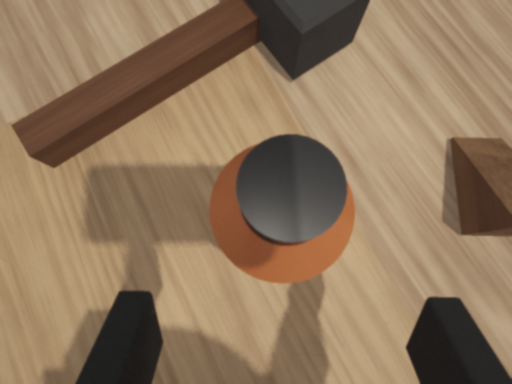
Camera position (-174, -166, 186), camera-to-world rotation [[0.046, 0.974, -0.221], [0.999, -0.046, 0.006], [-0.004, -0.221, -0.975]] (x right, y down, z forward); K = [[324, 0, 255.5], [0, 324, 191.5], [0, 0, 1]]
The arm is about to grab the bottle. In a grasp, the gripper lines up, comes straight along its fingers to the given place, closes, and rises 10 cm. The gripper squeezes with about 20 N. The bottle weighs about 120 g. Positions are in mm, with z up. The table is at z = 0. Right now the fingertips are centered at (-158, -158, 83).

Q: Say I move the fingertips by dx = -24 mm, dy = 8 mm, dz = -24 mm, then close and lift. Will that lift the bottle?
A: Yes

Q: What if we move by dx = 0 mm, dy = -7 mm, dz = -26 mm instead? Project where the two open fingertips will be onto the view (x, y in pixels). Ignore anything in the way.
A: (160, 308) and (362, 312)

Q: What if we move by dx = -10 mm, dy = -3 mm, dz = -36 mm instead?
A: (176, 279) and (361, 283)

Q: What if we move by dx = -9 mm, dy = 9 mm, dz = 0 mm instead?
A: (187, 284) and (438, 289)

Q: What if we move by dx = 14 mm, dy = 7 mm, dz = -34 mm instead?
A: (200, 340) and (395, 345)

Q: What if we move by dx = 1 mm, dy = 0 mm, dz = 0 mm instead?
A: (158, 322) and (414, 327)
